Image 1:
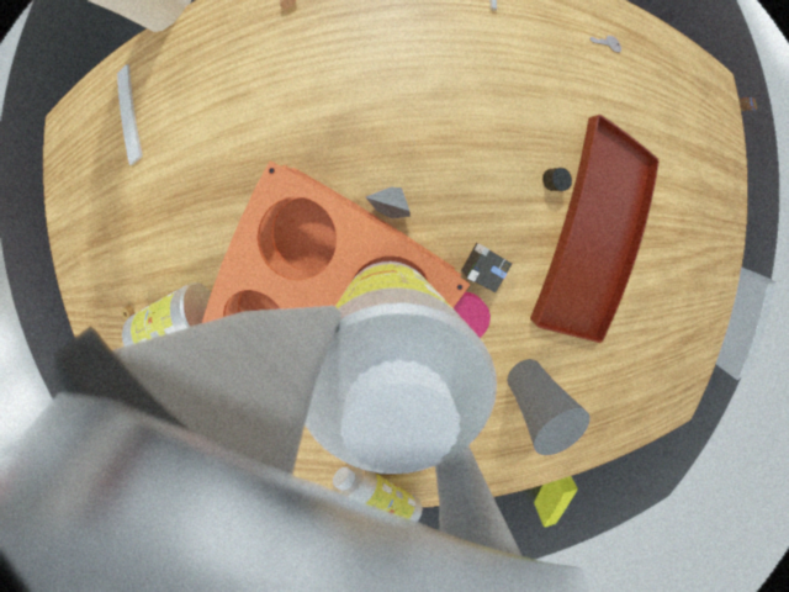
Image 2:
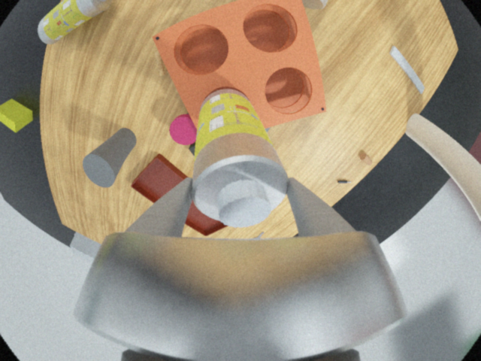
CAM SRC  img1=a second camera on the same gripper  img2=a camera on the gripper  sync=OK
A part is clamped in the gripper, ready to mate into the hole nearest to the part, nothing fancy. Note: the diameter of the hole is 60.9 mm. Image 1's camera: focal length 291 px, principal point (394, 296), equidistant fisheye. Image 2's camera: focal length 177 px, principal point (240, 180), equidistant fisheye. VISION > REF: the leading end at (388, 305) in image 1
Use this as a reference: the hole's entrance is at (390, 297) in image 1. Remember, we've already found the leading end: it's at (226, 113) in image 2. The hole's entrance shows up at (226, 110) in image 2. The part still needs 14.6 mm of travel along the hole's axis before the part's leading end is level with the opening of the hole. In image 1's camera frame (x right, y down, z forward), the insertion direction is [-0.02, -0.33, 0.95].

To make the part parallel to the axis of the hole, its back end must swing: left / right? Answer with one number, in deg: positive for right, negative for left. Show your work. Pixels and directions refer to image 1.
Leading end at (388, 305)
50 mm back along its center line: (391, 328)
If it were straight, that would be at (388, 339)
The difference has a component of 2.3 px right
At about 1.94 px/mm, that's 2.3 / 1.94 = 1.2 mm
Its back end leans asin(1.2 / 50) = 1° that way, so its leading end points left
=> -1
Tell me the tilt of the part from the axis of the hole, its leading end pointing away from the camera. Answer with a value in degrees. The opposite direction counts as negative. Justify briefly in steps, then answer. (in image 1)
If it were straight, the part would be seen about 21° from end-on
It's seen about 14° from end-on
Its back end leans 21 - 14 = 7° closer to the camera, so its leading end points farther from the camera
=> 7
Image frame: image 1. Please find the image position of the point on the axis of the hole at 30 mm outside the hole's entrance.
(390, 312)
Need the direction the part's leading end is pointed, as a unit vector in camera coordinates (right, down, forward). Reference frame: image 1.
[-0.04, -0.21, 0.98]
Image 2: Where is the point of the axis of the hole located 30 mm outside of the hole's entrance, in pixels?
(226, 119)
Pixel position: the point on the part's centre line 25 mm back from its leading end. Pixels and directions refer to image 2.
(227, 123)
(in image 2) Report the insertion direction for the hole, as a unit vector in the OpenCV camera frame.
[-0.06, -0.64, 0.77]
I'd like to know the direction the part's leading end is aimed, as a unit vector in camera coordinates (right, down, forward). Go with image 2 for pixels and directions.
[-0.14, -0.71, 0.69]
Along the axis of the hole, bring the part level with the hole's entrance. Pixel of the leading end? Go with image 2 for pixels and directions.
(226, 109)
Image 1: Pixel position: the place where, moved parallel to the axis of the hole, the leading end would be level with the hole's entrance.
(388, 298)
